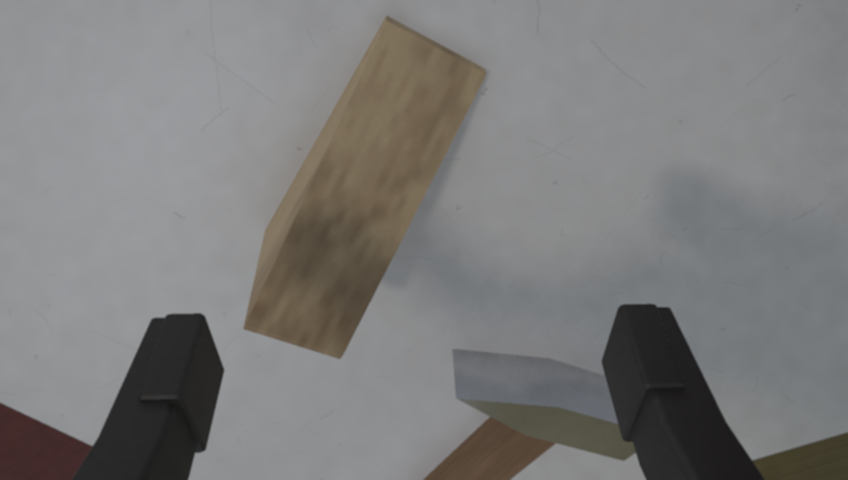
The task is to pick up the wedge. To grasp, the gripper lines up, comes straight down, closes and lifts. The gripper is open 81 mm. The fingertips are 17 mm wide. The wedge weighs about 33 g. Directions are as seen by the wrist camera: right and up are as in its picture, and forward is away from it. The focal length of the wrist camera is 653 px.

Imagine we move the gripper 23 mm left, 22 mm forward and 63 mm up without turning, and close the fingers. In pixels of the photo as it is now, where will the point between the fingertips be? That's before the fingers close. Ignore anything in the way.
[316, 60]

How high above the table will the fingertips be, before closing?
13 mm

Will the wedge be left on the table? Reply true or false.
true

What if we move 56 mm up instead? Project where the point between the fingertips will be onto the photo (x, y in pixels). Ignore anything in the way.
[413, 68]

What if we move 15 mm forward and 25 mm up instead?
[414, 219]

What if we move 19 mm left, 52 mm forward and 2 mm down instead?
[350, 316]
